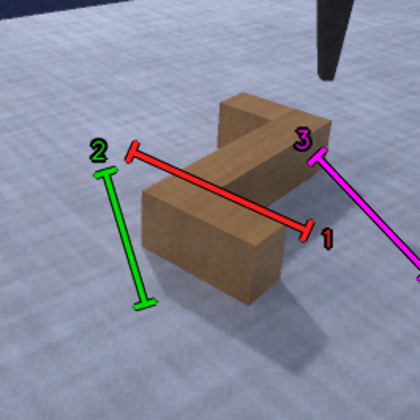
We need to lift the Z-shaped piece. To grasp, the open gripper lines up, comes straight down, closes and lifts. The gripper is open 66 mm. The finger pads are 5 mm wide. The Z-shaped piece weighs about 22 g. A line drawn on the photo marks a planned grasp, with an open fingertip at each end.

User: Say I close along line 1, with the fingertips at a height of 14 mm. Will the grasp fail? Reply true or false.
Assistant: false
